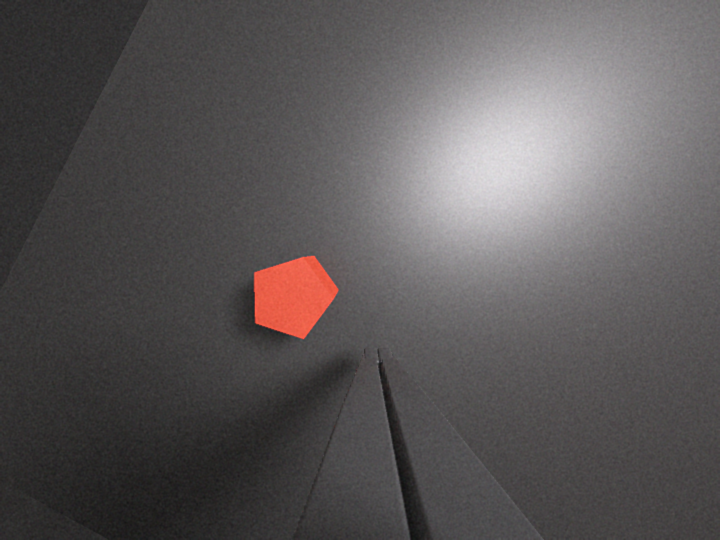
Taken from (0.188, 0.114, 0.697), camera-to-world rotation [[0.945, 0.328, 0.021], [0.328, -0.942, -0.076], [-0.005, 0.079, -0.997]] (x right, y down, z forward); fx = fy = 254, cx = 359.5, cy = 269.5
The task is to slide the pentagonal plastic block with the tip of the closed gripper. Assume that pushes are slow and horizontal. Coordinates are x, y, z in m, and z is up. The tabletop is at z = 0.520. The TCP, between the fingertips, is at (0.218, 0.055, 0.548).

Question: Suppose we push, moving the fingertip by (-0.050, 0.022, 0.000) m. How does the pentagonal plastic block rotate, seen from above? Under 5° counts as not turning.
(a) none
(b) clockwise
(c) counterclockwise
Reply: c
